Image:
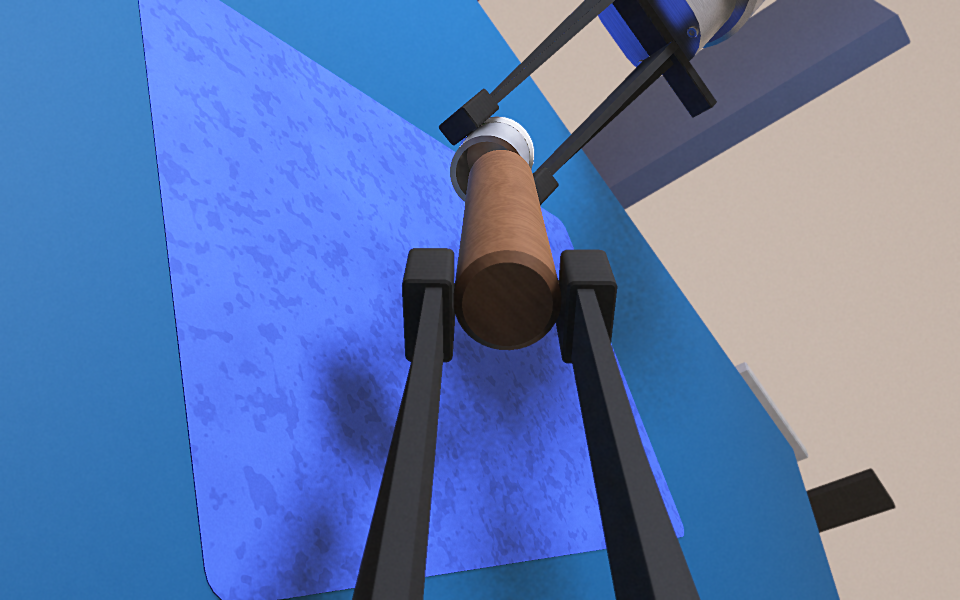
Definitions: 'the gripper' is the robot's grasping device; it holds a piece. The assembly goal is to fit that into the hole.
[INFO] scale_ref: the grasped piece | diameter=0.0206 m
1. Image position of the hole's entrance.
(487, 173)
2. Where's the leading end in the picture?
(500, 181)
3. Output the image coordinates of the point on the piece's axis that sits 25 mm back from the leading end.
(501, 201)
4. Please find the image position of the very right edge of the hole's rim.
(518, 174)
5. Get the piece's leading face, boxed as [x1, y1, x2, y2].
[474, 154, 527, 207]
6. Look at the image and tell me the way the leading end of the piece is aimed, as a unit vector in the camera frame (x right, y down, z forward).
[0.01, -0.38, 0.92]
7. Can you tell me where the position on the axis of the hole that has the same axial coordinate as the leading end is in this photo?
(482, 181)
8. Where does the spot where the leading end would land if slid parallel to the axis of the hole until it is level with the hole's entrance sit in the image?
(504, 173)
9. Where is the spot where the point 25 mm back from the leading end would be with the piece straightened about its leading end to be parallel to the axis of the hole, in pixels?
(492, 200)
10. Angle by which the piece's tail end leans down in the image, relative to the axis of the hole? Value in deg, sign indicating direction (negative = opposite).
0
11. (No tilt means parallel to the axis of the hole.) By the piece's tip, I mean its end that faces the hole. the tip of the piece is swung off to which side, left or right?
left
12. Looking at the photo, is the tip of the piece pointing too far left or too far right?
It's pointing too far left.
